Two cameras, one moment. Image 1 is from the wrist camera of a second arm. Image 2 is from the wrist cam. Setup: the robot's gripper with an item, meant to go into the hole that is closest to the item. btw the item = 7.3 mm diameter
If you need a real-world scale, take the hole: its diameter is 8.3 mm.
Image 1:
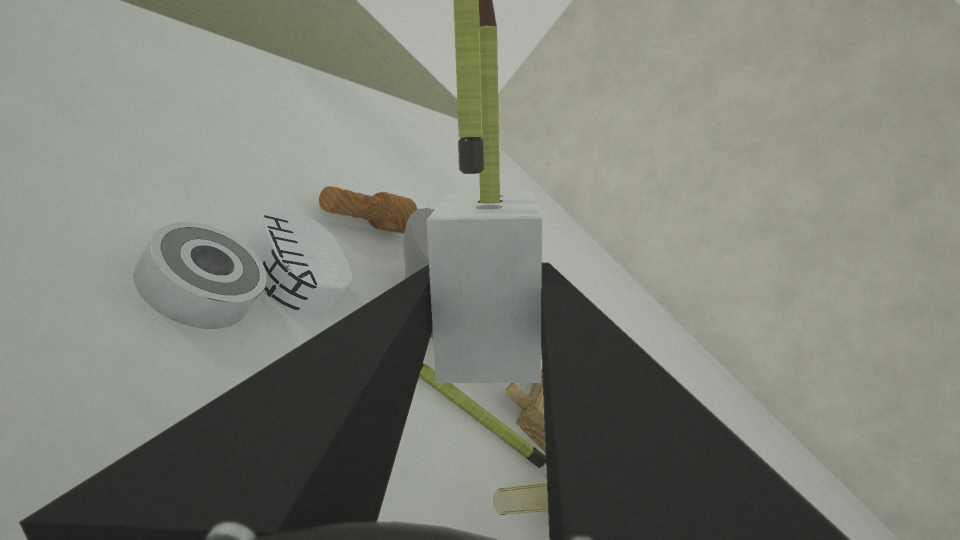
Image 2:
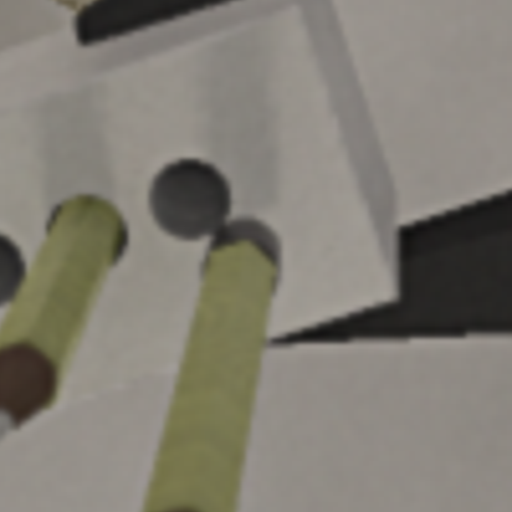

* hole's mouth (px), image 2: (190,199)
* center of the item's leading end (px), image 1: (471,173)
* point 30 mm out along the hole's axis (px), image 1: (486,101)
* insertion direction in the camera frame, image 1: [0.02, 0.96, 0.27]
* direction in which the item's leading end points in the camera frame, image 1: [0.02, 0.96, 0.27]
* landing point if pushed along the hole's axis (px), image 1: (473,210)

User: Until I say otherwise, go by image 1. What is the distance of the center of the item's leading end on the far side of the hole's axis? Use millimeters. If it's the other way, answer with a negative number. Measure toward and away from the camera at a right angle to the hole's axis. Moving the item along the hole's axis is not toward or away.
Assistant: -5
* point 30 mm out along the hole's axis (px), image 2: (166,274)
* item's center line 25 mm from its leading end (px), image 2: (230,320)
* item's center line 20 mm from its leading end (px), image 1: (469,99)
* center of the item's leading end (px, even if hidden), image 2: (245,251)
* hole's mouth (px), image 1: (489,207)
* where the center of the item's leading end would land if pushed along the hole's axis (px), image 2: (250,226)
